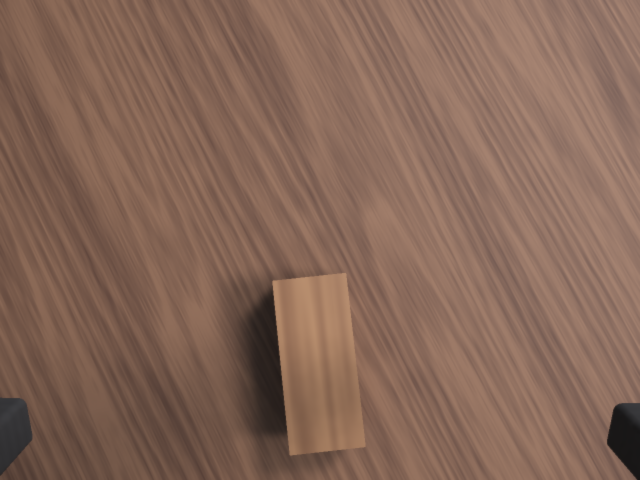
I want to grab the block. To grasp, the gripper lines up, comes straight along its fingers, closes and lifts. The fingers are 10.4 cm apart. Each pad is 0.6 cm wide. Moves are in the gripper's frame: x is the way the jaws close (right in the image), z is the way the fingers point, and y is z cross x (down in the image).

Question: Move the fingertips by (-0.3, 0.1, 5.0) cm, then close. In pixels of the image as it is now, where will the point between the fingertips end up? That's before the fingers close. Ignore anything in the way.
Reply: (310, 311)

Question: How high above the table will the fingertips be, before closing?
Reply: 0.9 cm

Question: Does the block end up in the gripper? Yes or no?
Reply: Yes
